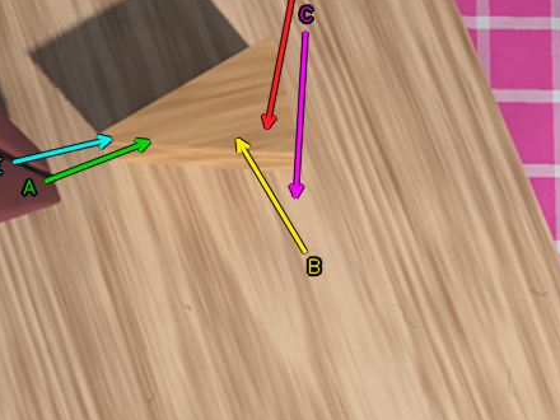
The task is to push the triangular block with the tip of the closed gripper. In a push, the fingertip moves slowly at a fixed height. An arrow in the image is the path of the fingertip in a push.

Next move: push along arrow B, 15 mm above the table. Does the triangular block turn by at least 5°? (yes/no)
yes
